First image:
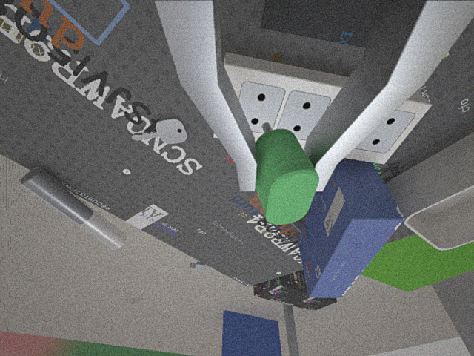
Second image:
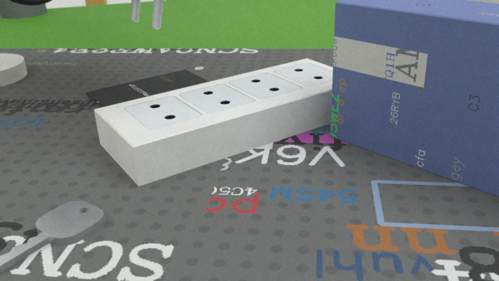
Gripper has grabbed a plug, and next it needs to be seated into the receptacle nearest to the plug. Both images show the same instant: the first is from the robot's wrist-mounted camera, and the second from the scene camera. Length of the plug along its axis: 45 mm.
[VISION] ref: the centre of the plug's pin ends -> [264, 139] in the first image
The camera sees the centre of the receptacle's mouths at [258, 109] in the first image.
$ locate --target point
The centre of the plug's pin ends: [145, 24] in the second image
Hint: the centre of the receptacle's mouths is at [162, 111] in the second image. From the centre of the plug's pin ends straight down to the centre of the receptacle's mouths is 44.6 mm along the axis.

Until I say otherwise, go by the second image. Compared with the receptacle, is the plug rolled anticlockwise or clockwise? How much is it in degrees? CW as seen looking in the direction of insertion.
11 degrees anticlockwise

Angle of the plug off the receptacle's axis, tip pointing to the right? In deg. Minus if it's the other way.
-11

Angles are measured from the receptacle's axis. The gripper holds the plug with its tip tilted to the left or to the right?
The tip is tilted to the left.

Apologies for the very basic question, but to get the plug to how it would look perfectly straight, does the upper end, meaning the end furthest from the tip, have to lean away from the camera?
No

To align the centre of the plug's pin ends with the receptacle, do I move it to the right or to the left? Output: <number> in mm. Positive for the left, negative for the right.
-3

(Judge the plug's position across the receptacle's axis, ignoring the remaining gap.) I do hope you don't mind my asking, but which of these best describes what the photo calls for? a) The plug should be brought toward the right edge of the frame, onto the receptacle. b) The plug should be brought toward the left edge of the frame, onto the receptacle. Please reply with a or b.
a

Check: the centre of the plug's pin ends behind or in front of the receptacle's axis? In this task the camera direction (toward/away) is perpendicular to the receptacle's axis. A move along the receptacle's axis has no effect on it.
behind

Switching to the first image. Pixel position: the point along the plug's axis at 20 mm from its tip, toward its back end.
[274, 163]

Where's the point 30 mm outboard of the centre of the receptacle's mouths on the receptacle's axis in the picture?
[260, 134]

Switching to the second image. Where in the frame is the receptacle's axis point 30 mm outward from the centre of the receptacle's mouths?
[155, 56]

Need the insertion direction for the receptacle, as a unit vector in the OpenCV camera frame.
[0.04, 0.90, 0.43]

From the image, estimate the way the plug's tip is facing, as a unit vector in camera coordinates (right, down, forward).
[-0.14, 0.93, 0.33]

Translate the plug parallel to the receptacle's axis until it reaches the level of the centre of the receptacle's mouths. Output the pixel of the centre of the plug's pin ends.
[155, 108]

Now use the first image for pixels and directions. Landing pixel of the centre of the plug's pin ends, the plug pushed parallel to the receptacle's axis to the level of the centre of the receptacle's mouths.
[259, 101]
